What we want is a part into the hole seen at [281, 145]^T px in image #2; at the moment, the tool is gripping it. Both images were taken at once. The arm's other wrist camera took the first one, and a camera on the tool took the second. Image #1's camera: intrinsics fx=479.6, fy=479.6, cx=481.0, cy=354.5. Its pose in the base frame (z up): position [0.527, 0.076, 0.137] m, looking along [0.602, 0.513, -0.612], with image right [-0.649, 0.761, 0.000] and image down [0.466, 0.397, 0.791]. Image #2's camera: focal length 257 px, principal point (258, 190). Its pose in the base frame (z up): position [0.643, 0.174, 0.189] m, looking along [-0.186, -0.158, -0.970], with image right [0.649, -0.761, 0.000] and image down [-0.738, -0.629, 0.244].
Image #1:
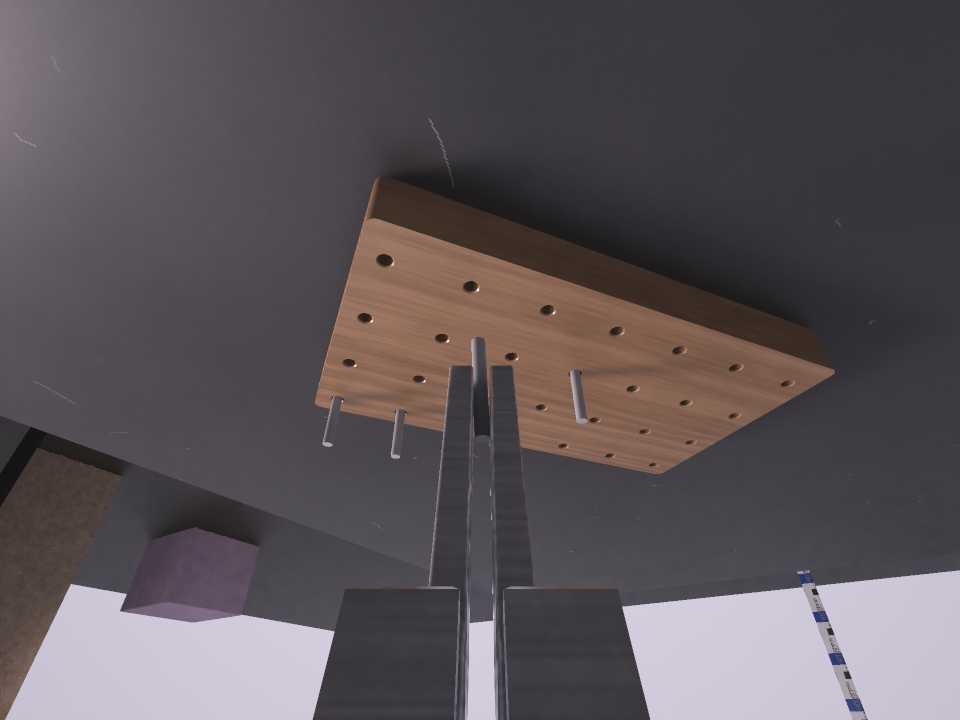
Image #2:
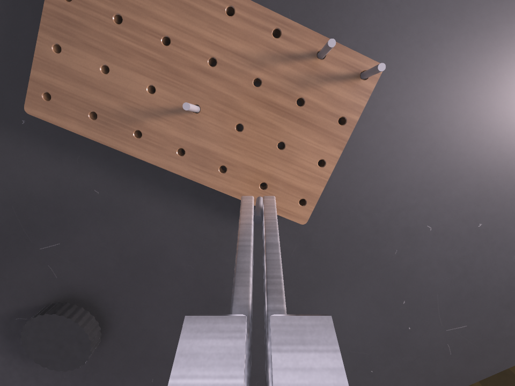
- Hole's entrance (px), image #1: (442, 338)
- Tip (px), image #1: (478, 341)
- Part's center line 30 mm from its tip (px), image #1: (482, 431)
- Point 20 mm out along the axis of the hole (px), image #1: (439, 382)
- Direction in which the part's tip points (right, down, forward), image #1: [-0.04, -0.79, 0.61]
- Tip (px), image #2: (259, 199)
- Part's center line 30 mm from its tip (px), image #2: (257, 218)
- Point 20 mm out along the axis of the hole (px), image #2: (284, 148)
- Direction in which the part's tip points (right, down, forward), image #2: [0.04, -0.24, 0.97]
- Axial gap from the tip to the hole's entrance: 25 mm
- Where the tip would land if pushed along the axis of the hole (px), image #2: (259, 189)
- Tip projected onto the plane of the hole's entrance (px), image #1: (478, 282)
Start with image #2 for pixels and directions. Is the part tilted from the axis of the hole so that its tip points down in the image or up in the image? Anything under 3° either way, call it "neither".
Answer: neither
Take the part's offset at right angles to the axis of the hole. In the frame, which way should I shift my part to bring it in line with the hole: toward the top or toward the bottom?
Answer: top
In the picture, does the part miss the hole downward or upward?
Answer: It misses downward in the picture.
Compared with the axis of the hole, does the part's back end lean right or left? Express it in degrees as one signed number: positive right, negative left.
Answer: -2
